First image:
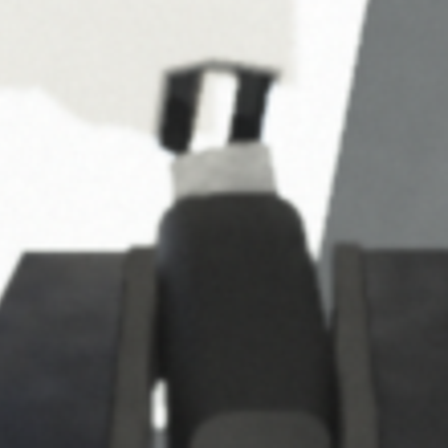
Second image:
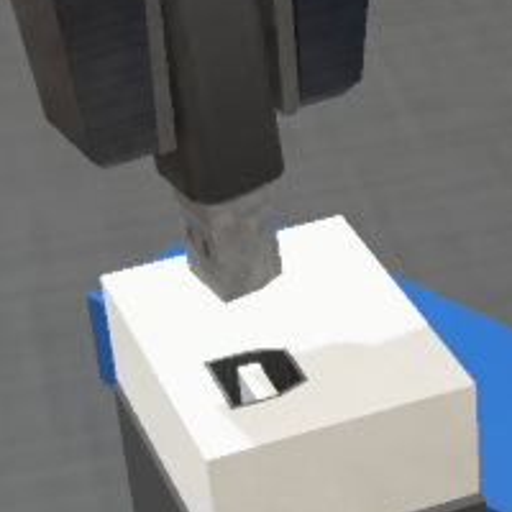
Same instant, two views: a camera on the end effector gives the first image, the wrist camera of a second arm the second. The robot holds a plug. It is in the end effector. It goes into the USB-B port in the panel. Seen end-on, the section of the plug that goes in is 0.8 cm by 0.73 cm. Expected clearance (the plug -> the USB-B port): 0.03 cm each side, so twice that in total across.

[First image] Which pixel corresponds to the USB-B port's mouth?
x=214, y=118
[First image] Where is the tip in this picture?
x=219, y=194
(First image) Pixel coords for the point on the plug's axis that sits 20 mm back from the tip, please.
x=238, y=324
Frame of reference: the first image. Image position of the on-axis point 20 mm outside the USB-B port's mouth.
x=215, y=232
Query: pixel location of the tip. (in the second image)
x=239, y=275
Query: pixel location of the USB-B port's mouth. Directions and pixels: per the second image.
x=257, y=374
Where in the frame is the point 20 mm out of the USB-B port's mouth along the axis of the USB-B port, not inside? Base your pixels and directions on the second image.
x=238, y=206
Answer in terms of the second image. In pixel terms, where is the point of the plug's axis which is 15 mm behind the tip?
x=215, y=145
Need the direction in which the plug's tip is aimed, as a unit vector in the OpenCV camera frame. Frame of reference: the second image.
[0.11, 0.79, 0.60]
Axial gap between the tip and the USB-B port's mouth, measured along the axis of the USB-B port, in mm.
11.7 mm
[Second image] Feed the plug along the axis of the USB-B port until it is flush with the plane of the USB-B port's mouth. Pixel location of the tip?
x=249, y=371
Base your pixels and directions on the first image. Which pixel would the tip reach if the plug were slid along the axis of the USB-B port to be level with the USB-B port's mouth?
x=218, y=130
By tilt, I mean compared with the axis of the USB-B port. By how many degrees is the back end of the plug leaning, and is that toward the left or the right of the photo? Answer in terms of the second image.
2.9°, toward the left.
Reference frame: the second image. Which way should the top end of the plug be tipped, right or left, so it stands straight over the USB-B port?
It should be tipped right.
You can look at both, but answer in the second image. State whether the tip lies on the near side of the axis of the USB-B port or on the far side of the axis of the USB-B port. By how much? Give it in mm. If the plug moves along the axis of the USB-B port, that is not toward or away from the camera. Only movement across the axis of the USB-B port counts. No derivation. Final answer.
0.7 mm to the far side
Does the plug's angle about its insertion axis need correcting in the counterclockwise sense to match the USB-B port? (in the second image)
No.
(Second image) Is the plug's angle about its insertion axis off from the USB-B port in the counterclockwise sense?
Yes.
